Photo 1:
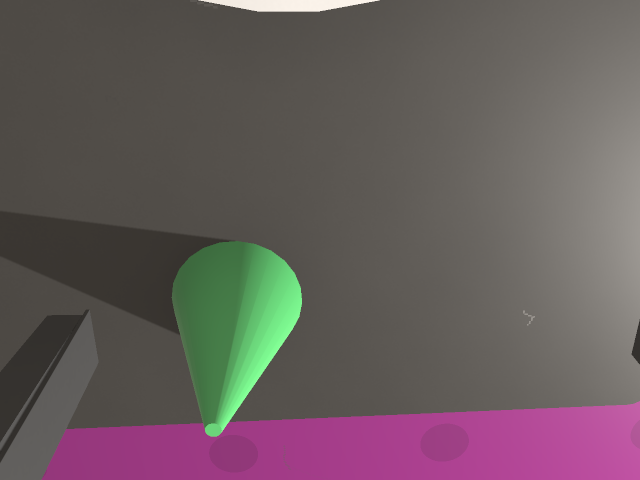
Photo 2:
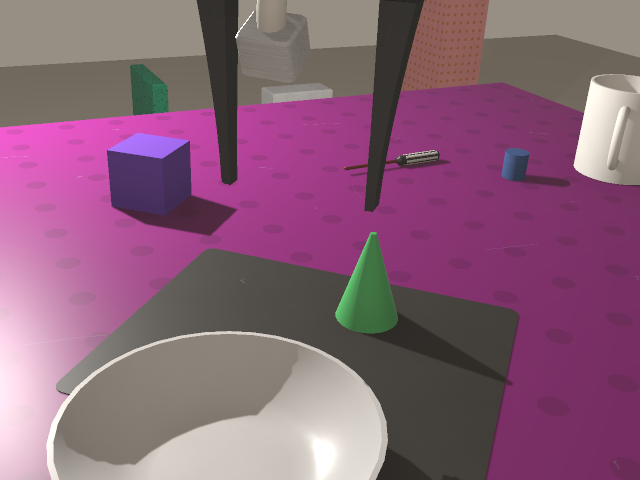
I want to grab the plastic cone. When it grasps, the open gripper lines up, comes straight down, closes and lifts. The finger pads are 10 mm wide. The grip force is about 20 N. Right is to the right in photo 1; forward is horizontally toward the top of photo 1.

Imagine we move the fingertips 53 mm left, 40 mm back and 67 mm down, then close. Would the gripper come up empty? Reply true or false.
true

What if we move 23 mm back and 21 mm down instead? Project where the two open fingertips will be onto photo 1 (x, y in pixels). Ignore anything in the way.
(140, 375) and (567, 368)

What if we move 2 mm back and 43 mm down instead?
(152, 238) and (545, 234)
